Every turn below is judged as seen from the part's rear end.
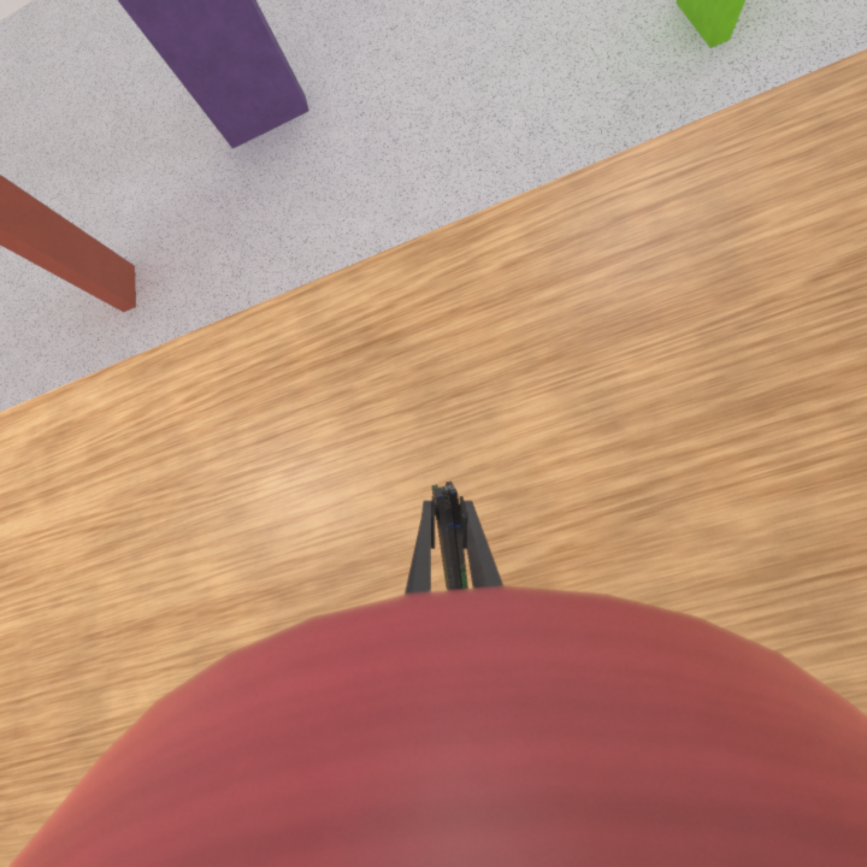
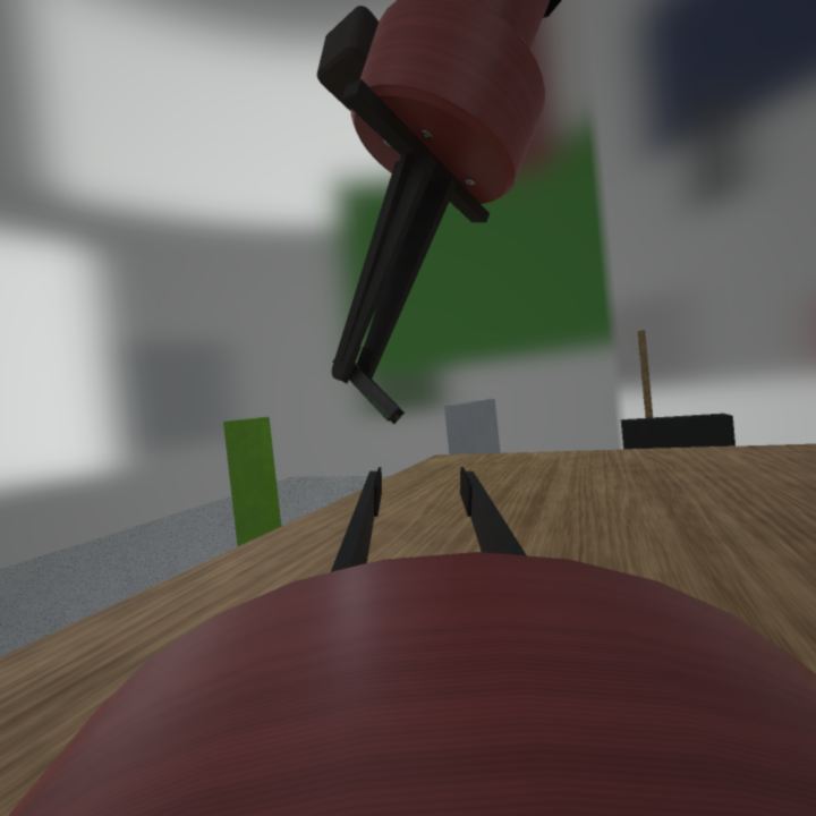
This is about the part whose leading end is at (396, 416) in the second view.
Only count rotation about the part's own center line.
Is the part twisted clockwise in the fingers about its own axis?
No
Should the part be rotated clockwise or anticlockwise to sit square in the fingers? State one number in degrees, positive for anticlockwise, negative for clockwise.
-15
